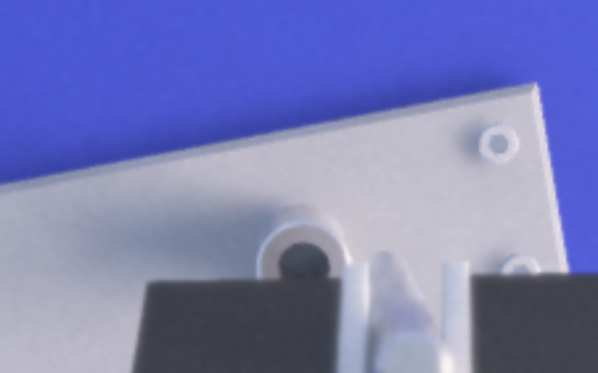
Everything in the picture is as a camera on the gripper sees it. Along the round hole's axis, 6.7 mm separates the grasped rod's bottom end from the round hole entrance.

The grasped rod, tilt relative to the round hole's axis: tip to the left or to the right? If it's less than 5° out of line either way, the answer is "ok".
ok
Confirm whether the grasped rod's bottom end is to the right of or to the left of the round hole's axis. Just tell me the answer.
Right
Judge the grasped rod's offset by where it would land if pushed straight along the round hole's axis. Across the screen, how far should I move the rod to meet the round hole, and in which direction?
7.9 mm to the left
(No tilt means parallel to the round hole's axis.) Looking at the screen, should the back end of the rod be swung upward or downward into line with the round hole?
downward
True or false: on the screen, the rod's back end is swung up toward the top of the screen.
True
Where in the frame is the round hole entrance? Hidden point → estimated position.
(303, 268)
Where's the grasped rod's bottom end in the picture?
(385, 273)
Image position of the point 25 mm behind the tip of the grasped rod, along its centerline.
(392, 298)
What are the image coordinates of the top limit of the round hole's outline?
(303, 242)
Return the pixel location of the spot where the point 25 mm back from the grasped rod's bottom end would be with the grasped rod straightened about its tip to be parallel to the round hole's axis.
(401, 316)
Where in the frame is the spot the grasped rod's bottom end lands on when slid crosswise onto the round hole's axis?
(304, 278)
